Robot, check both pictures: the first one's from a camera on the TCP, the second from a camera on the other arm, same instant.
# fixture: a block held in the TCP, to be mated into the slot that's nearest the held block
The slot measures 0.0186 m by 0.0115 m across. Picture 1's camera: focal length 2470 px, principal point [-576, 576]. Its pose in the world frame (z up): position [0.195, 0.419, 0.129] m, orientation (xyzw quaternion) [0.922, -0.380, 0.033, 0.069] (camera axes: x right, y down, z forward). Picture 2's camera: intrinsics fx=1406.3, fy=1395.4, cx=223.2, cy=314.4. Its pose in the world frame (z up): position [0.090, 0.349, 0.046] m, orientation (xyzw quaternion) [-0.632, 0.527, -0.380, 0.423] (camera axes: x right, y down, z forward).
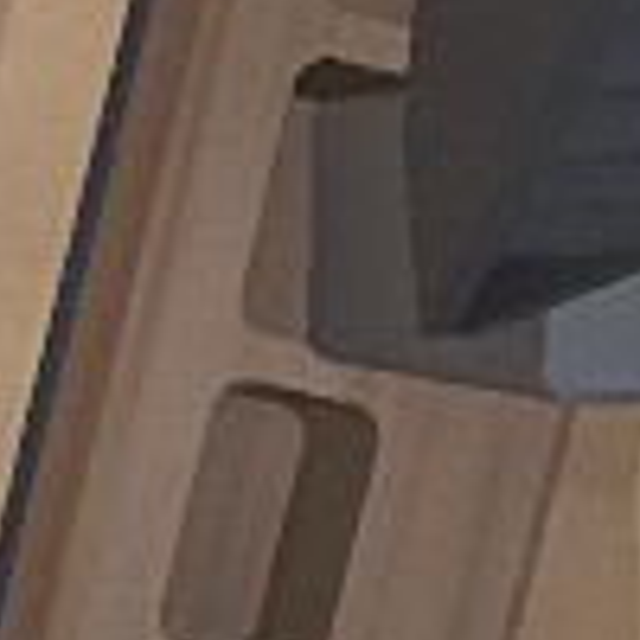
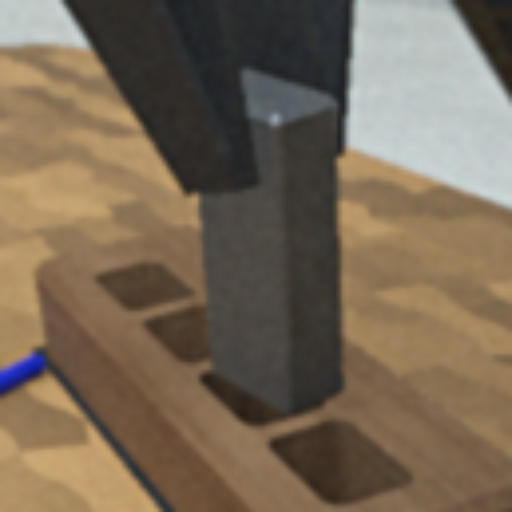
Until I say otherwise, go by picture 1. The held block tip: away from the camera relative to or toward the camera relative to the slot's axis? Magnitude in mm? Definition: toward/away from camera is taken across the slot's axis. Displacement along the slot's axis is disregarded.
away, 1 mm
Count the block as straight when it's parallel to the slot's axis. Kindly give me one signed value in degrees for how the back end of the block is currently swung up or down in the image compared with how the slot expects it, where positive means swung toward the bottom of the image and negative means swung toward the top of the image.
+4.1°
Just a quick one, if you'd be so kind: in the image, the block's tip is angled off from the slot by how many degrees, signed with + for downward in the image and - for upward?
-4.1°
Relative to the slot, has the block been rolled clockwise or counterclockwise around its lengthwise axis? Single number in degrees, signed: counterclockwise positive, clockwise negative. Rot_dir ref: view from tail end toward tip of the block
+14.7
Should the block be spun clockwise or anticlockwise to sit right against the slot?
clockwise
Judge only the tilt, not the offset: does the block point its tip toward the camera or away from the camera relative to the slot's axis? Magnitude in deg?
away, 1.5°
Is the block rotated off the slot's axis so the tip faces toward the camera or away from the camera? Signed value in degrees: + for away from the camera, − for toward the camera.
+1.5
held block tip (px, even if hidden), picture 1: [382, 229]
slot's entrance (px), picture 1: [350, 209]
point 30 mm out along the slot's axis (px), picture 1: [541, 165]
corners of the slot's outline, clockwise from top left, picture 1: [300, 50], [471, 89], [400, 366], [230, 328]
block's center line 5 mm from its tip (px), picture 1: [408, 230]
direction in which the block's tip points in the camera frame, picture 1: [0.04, -0.14, 0.99]
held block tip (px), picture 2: [277, 383]
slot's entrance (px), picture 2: [260, 390]
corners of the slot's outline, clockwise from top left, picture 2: [192, 375], [269, 353], [332, 406], [250, 431]
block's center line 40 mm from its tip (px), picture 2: [261, 92]
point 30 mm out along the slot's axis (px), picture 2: [237, 173]
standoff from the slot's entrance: 1 mm
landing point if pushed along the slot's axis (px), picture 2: [277, 388]
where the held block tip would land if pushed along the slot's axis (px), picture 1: [377, 230]
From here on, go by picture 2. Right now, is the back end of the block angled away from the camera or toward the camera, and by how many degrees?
Toward the camera, 3.9 degrees
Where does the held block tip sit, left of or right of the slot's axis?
right
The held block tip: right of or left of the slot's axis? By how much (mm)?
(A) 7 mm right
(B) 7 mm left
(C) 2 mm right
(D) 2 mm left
C
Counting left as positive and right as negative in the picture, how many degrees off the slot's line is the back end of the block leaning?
-2.0°
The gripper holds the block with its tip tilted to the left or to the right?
The tip is tilted to the left.
